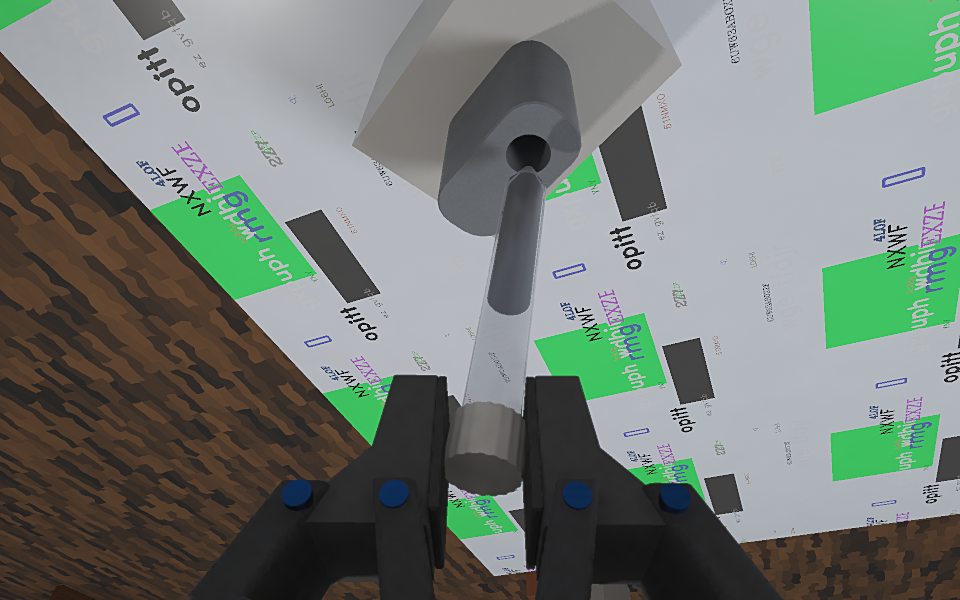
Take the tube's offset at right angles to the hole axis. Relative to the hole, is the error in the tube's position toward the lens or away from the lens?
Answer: Toward the lens
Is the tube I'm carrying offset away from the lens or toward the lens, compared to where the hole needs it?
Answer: It's offset toward the lens.
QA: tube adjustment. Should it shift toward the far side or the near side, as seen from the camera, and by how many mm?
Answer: Far side, 1.0 mm
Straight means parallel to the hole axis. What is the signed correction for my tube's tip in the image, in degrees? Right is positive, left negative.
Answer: -6°
